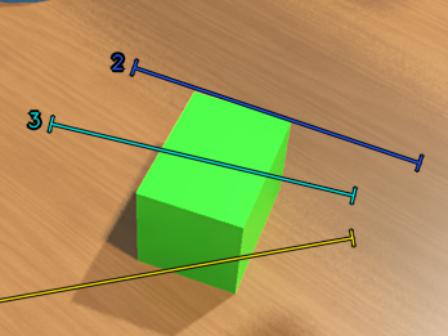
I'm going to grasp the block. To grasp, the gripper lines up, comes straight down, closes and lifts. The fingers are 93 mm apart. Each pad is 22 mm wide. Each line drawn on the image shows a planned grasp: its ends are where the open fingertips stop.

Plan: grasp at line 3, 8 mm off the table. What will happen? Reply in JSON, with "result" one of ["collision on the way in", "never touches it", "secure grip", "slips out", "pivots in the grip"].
{"result": "secure grip"}
